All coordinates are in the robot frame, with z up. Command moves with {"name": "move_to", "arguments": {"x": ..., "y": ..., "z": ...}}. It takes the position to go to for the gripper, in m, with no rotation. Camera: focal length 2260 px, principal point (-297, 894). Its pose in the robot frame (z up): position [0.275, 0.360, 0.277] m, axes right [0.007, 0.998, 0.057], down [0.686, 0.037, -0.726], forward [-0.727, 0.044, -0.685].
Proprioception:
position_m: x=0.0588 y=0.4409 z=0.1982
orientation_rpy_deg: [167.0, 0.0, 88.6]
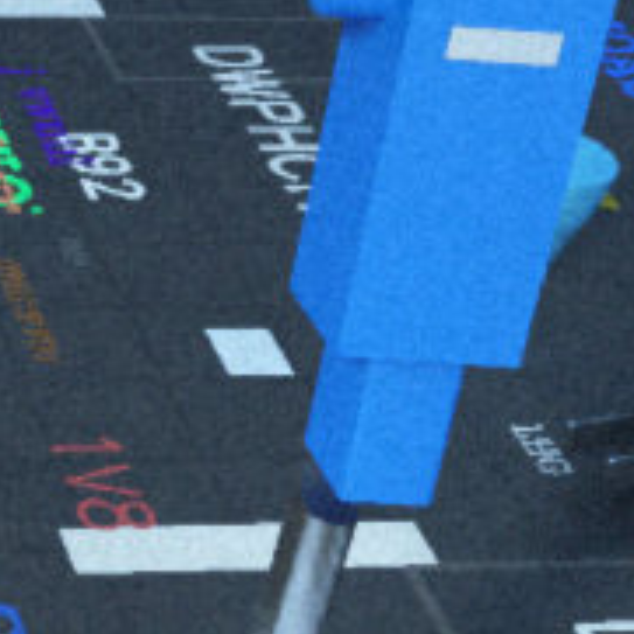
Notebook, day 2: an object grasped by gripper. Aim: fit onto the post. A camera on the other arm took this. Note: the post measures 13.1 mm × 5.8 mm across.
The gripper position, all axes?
x=0.0588 y=0.4409 z=0.1982
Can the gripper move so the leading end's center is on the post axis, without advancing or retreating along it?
{"name": "move_to", "arguments": {"x": 0.0560, "y": 0.4384, "z": 0.1982}}
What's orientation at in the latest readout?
[167.0, 0.0, 88.6]
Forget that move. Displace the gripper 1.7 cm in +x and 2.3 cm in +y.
{"name": "move_to", "arguments": {"x": 0.0758, "y": 0.4639, "z": 0.1982}}
